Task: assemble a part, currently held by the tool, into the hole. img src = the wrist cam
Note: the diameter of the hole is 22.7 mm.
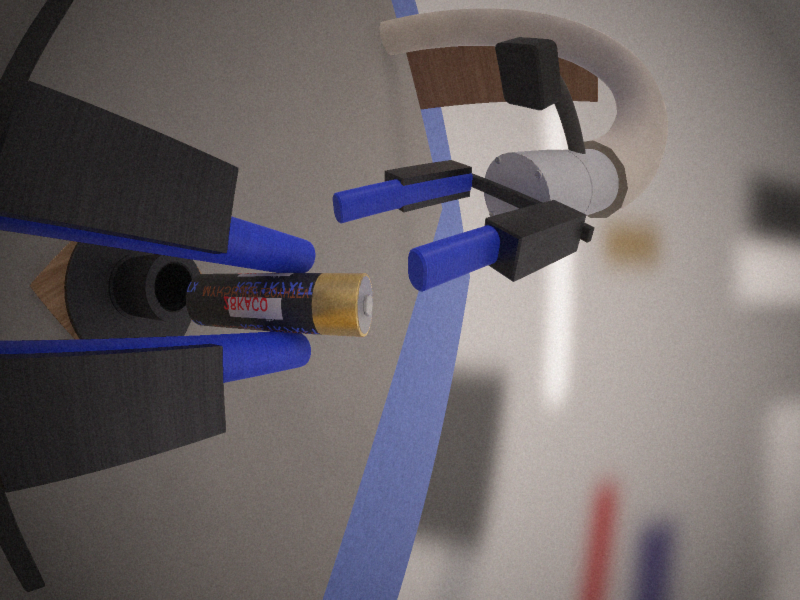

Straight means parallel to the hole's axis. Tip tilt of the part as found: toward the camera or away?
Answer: As found, the tip is tilted 11° toward the camera.
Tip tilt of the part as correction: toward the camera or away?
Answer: As correction, the tip should be tilted 11° away from the camera.
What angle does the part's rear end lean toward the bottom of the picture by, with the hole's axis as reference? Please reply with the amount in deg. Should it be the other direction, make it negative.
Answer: -1
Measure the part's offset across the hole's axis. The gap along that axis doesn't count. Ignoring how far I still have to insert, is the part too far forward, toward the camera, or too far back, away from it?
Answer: It's too far forward.
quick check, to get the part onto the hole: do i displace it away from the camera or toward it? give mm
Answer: away from the camera, 3.7 mm
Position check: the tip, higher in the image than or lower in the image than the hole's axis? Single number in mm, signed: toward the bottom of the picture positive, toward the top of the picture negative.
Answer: 5.1
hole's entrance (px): (175, 287)
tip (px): (202, 299)
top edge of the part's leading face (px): (203, 274)
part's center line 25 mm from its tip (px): (250, 301)
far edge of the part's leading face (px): (218, 299)
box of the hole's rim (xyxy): [155, 263, 193, 310]
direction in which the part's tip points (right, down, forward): [-0.99, -0.02, 0.16]
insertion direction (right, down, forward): [-0.94, -0.03, 0.35]
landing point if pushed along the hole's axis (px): (168, 297)
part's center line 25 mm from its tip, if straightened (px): (242, 302)
